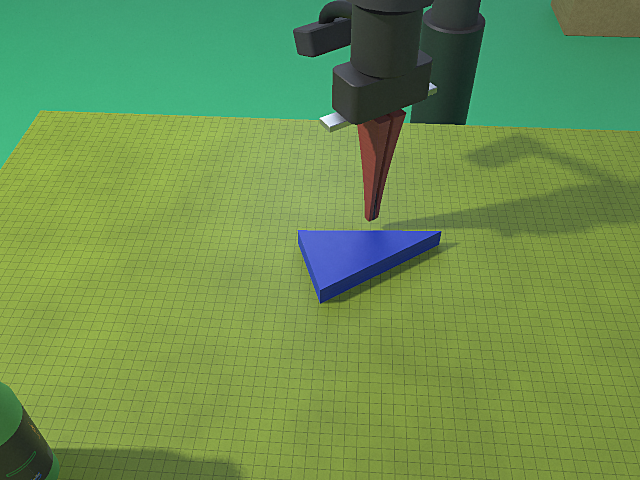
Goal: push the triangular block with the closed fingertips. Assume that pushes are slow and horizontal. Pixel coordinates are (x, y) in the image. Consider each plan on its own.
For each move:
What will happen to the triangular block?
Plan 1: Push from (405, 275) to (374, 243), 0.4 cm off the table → It slides, and turns counterclockwise by about 30° (seen from above).
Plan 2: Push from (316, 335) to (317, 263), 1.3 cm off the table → It slides, and turns clockwise by about 30° (seen from above).
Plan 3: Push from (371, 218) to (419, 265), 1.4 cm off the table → It slides, and turns clockwise by about 35° (seen from above).
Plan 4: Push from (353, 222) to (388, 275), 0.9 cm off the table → It slides, and turns clockwise by about 45° (seen from above).
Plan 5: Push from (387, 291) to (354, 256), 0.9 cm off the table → It slides along with almost no turn.
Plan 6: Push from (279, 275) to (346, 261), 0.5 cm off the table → It slides along with almost no turn.
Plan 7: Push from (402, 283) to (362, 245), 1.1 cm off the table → It slides, and turns counterclockwise by about 20° (seen from above).
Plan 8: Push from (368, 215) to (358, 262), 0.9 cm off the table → It slides, and turns clockwise by about 15° (seen from above).
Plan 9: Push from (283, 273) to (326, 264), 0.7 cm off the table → It slides along with almost no turn.
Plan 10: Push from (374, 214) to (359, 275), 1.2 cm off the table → It slides, and turns clockwise by about 35° (seen from above).
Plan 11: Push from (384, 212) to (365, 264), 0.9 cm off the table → It slides, and turns clockwise by about 25° (seen from above).
